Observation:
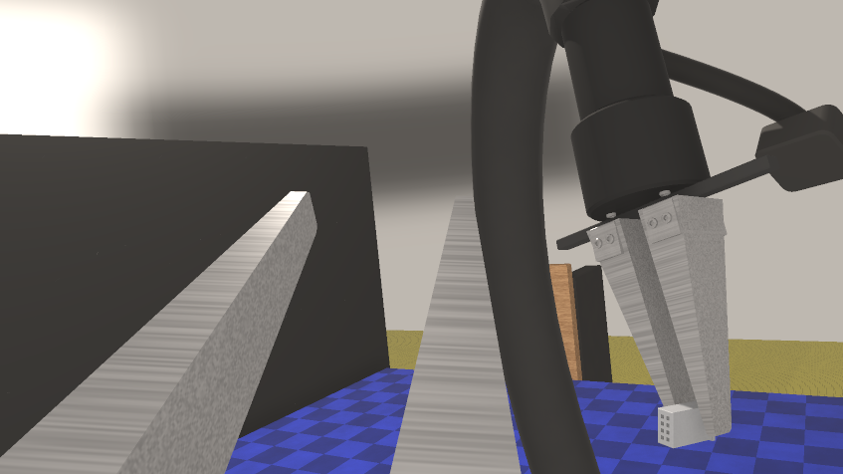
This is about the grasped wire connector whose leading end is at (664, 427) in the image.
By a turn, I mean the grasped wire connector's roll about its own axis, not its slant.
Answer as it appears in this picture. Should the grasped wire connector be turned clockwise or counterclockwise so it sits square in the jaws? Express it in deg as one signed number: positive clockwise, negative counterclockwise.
-17
